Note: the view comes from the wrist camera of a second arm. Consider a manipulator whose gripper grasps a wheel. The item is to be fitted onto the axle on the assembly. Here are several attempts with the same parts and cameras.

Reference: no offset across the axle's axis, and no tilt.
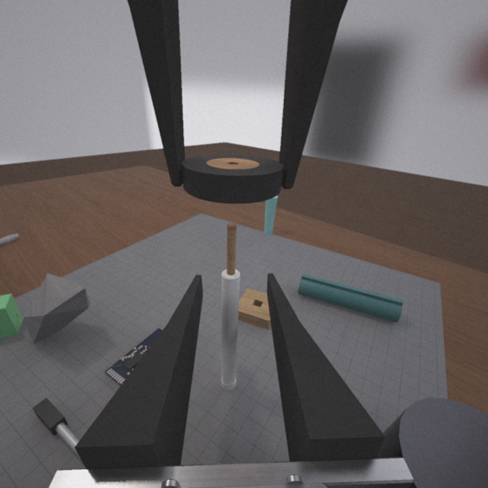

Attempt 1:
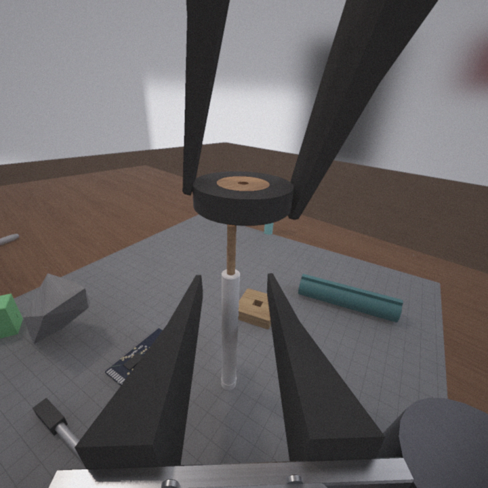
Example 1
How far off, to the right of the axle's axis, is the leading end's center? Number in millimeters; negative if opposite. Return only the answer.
+5
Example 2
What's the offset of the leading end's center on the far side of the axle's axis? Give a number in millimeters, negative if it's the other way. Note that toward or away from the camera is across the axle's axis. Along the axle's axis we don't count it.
-4
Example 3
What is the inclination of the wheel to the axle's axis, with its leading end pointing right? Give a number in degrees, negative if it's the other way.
0
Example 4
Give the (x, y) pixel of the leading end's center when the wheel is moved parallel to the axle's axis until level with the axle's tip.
(241, 228)

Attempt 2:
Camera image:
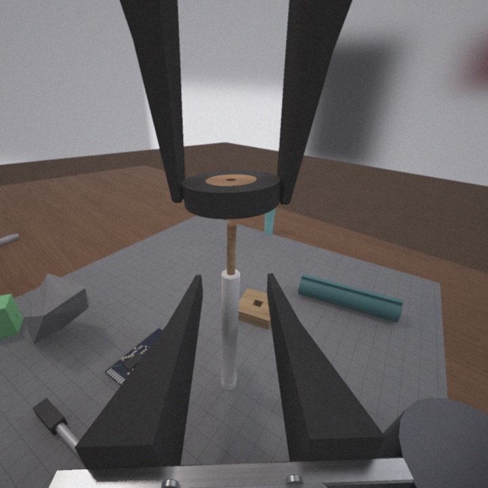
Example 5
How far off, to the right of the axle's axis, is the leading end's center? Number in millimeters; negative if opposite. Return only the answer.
0
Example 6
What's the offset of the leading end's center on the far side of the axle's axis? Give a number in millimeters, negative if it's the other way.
0
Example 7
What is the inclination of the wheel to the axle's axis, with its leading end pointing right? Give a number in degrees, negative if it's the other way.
+4
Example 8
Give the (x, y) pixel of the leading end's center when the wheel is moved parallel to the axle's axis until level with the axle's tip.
(231, 224)

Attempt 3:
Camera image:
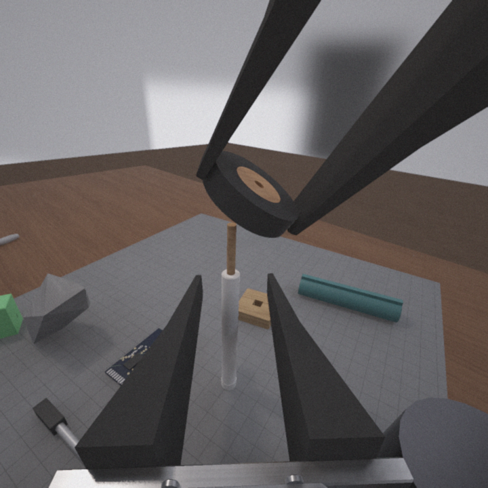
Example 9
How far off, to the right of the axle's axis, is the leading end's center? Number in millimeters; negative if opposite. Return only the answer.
+6
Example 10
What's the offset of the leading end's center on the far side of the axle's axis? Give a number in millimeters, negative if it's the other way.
-5
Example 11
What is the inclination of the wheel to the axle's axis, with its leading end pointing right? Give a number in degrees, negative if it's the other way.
-32
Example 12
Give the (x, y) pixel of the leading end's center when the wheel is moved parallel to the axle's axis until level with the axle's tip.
(243, 228)

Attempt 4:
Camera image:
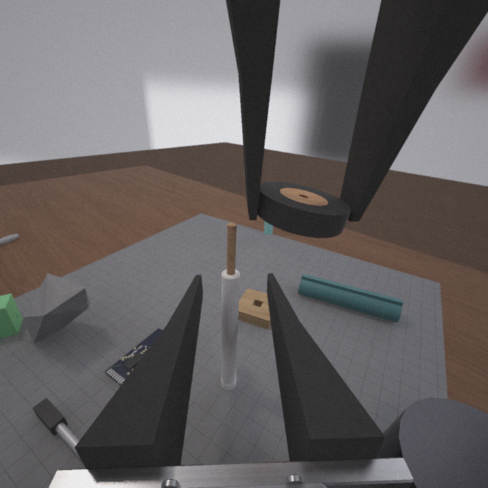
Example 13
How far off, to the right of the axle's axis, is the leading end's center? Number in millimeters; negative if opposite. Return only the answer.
+31
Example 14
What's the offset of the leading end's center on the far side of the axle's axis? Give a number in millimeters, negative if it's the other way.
+5
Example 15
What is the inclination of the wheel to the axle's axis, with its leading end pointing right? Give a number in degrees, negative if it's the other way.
-9
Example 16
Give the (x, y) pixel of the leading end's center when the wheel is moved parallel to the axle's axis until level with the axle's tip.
(296, 225)

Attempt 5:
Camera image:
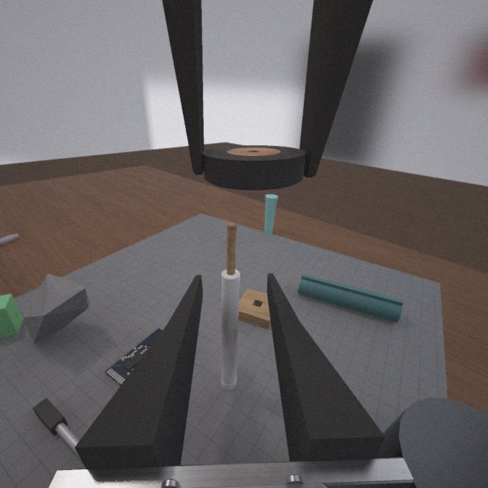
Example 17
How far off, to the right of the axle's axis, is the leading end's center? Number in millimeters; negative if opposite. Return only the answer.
+9
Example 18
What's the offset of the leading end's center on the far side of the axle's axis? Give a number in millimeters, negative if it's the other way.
+1
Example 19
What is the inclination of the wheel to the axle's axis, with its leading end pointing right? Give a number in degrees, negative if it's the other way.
+3
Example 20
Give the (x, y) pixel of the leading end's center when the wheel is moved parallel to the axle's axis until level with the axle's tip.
(250, 224)
